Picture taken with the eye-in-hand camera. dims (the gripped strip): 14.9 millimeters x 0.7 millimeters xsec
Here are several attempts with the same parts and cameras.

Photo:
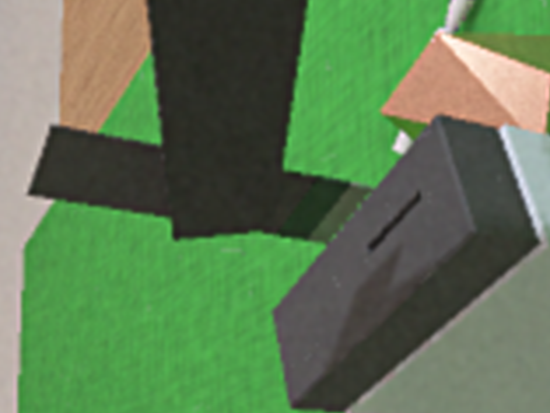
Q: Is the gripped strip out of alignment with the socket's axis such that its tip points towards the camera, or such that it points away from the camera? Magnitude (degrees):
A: 0°

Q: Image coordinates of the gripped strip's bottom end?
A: [348, 216]

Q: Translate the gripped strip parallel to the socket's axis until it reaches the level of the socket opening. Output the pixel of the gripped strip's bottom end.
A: [392, 223]

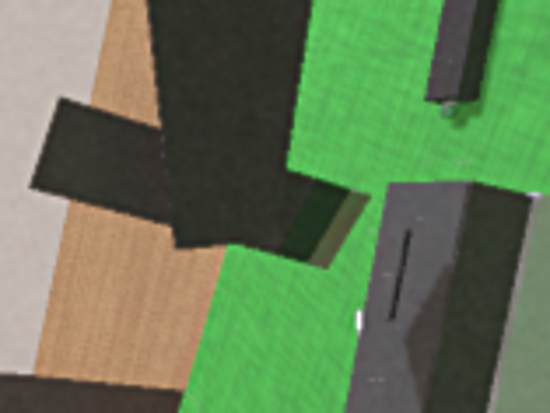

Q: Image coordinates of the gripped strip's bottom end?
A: [348, 233]

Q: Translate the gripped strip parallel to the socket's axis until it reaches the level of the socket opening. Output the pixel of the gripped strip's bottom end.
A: [410, 245]

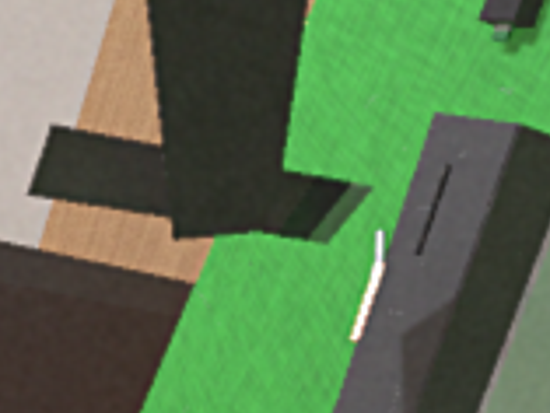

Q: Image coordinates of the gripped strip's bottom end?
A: [348, 216]

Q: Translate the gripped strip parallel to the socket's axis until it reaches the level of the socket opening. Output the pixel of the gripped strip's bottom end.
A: [424, 237]

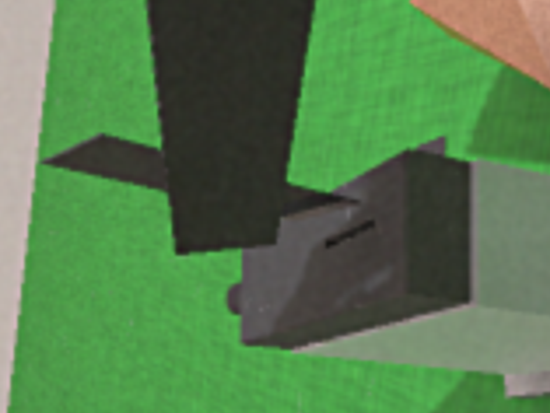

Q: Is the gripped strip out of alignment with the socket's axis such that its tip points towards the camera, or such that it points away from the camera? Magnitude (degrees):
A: 18° away

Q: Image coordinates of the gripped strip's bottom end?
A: [326, 211]

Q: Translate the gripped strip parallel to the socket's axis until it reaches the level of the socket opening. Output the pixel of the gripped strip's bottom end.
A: [346, 215]

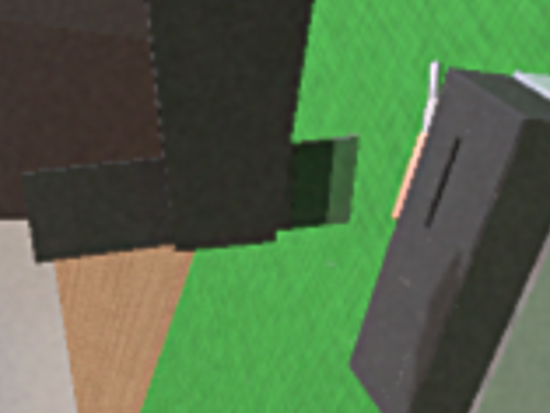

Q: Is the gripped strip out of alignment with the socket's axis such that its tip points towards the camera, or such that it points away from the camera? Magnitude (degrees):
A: 6° towards

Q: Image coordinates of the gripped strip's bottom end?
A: [353, 179]

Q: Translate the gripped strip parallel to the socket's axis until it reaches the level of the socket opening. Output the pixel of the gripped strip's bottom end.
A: [441, 186]

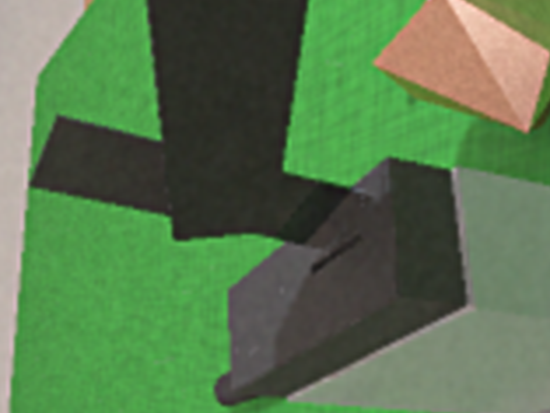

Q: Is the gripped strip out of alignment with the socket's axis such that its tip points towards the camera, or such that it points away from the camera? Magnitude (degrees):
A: 1° away

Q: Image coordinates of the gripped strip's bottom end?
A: [347, 222]

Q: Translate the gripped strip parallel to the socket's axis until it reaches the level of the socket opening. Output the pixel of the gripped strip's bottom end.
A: [349, 222]

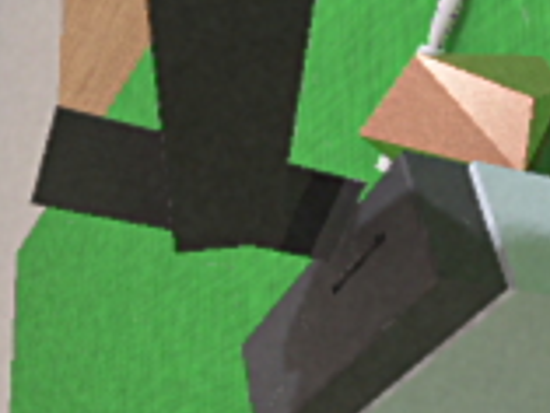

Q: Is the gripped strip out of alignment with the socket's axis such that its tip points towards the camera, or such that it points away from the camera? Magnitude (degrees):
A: 2° away

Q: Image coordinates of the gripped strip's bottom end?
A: [346, 222]

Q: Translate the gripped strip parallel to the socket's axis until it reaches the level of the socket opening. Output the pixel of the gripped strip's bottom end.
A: [349, 222]

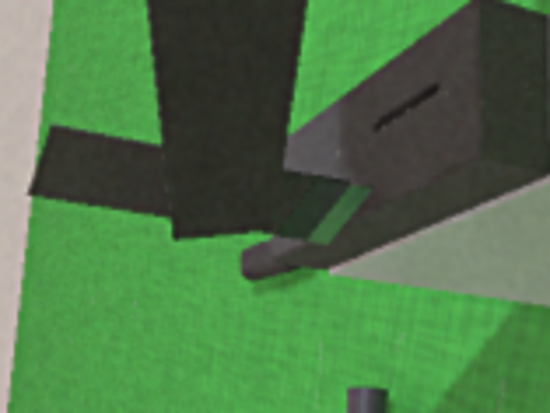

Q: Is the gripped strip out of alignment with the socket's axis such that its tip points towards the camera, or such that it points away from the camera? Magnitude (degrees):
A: 0°

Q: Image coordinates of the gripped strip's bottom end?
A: [348, 216]

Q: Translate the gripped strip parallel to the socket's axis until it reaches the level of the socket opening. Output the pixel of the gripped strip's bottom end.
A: [349, 216]
